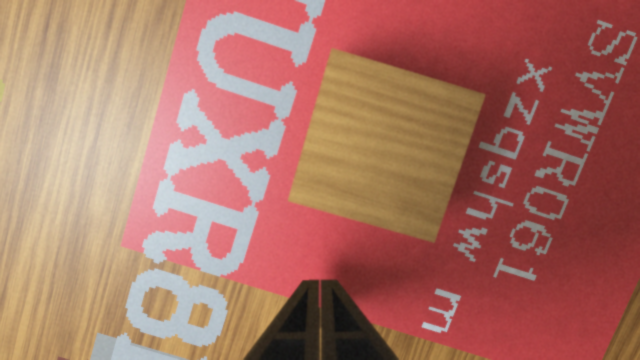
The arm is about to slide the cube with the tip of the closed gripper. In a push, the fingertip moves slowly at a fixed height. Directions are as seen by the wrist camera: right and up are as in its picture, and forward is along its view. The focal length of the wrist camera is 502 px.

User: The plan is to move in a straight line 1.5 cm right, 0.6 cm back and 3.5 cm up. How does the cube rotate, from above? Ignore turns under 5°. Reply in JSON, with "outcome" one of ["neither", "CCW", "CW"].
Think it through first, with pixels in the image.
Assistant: The push goes from (320, 306) to (386, 160).
In the image, it goes mostly up.
The center of mass is at (375, 140).
The push's line passes right of the center of mass.
Pushing up, right of the center of mass, turns it counterclockwise.
Answer: {"outcome": "CCW"}
